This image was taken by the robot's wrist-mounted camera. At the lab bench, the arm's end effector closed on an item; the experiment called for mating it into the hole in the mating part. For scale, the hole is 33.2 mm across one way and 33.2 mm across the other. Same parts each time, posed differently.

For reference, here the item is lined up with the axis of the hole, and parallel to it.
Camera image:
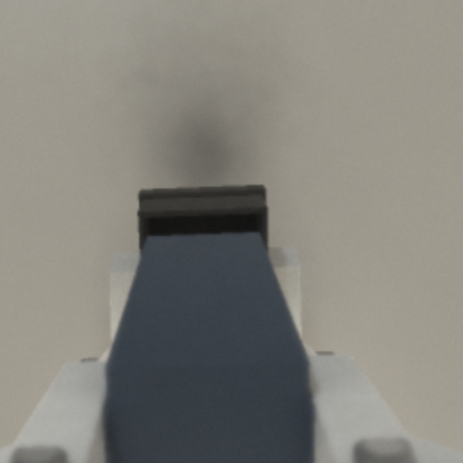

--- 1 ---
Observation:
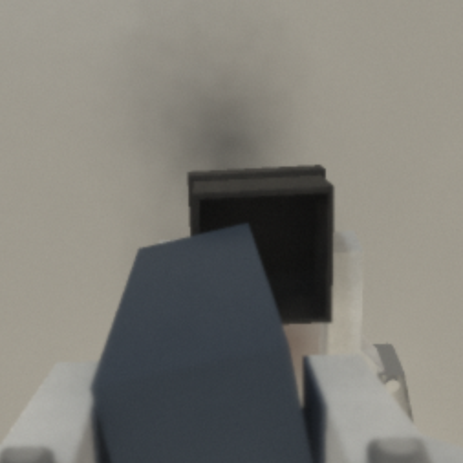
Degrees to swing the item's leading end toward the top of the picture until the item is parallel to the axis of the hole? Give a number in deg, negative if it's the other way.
0
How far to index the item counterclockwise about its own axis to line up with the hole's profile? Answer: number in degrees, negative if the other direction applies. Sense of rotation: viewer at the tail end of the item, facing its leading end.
-10
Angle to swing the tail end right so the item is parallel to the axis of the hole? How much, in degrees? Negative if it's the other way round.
0
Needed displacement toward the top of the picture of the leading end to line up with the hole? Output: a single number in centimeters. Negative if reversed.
0.75
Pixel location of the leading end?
(205, 289)
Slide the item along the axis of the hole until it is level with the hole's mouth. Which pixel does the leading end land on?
(205, 287)
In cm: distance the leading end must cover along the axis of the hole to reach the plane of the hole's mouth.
Unclear from nearly end-on: probably 0.00 to 0.90 cm. A side view would settle it.

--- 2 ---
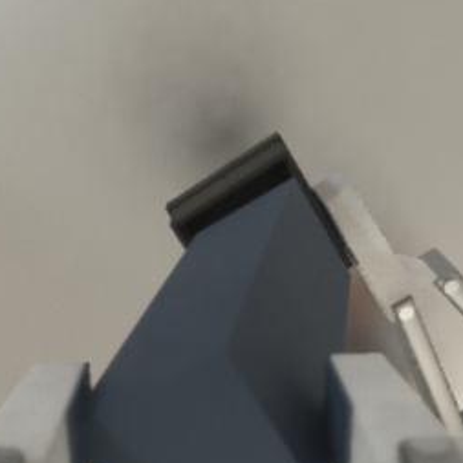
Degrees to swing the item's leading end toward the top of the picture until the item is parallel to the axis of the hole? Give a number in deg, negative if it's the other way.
-7
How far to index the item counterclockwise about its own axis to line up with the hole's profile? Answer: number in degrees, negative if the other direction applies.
0
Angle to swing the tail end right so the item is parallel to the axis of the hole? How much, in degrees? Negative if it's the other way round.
11
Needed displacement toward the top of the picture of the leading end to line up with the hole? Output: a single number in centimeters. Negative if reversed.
0.02
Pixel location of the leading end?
(273, 254)
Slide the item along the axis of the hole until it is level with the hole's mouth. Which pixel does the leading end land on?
(269, 246)
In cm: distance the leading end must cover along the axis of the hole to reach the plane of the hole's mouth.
Unclear from nearly end-on: probably 0.00 to 1.70 cm. A side view would settle it.

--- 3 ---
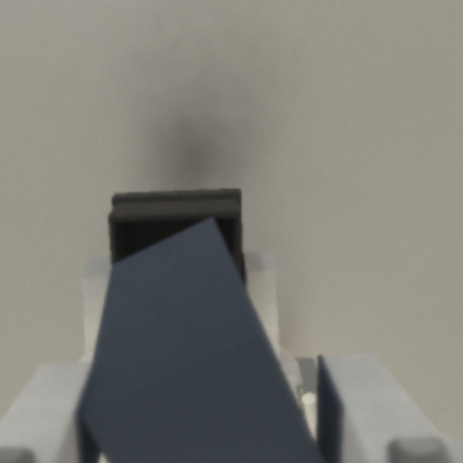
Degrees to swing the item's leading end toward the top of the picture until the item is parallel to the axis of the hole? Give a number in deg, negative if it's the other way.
0
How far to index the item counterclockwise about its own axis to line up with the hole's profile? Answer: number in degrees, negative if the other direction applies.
-23
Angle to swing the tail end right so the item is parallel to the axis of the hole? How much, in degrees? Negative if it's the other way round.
-3
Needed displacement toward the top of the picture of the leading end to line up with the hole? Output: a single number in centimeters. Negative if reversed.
0.00
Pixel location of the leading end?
(185, 290)
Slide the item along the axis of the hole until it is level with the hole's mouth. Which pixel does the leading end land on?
(186, 279)
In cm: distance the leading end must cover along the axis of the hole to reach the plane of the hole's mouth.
Unclear from nearly end-on: probably 0.00 to 1.90 cm. A side view would settle it.

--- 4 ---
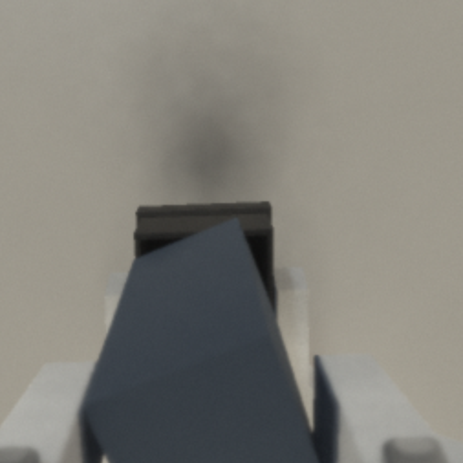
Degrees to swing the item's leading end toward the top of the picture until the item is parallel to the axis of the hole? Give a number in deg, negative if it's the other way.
0
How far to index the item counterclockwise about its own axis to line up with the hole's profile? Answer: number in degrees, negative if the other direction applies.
-20
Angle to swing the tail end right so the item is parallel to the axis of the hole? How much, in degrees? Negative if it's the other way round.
-1
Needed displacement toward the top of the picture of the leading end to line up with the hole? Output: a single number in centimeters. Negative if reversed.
-0.29
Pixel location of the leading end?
(205, 289)
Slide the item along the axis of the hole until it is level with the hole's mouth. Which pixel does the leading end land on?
(205, 288)
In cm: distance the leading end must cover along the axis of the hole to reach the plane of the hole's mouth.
Unclear from nearly end-on: probably 0.00 to 0.70 cm. A side view would settle it.

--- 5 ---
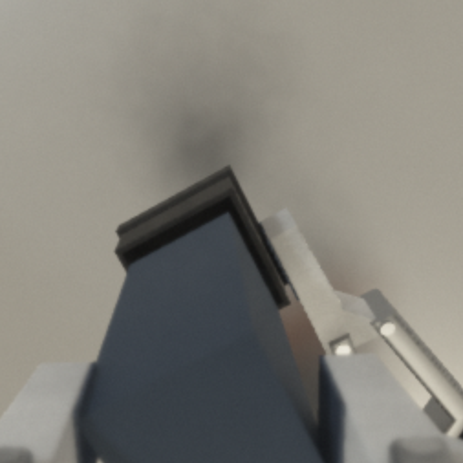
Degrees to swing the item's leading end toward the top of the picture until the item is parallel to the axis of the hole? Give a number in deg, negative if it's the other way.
0
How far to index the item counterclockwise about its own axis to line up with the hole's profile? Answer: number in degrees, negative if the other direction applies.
0
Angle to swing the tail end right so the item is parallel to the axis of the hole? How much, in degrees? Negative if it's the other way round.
0
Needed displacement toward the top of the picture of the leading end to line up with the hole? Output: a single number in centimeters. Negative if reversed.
0.00
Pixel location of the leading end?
(204, 287)
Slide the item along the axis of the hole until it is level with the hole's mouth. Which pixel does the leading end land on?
(204, 278)
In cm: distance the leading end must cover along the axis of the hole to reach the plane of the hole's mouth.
Unclear from nearly end-on: probably 0.00 to 1.70 cm. A side view would settle it.

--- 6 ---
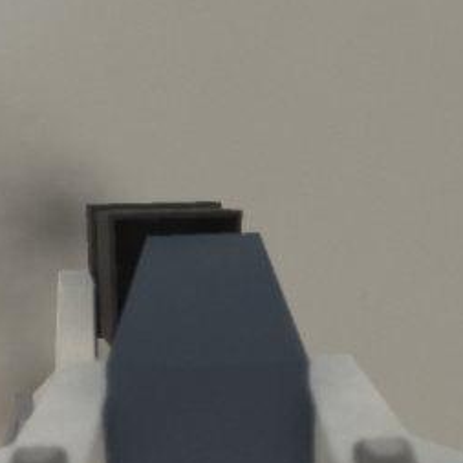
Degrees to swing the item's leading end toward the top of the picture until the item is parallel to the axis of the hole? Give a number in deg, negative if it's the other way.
-7
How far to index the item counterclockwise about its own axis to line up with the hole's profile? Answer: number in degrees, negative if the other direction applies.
-2
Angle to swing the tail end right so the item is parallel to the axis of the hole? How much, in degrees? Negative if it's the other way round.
14
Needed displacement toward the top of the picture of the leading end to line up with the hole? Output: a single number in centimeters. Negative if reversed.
0.19
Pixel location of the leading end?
(204, 289)
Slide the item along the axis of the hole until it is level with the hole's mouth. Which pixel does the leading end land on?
(199, 286)
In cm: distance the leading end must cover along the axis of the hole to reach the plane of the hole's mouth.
Unclear from nearly end-on: probably 0.00 to 1.20 cm. A side view would settle it.
